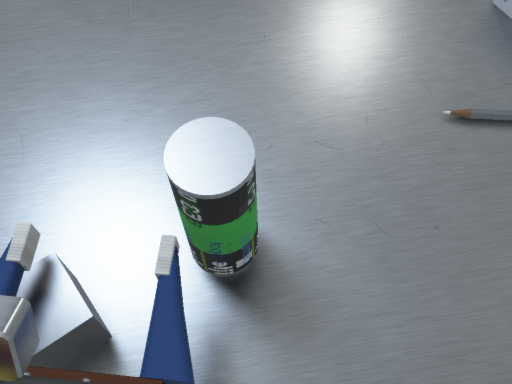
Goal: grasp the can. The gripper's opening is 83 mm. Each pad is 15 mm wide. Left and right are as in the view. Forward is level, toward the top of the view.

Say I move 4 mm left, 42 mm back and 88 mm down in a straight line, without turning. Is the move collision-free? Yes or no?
No
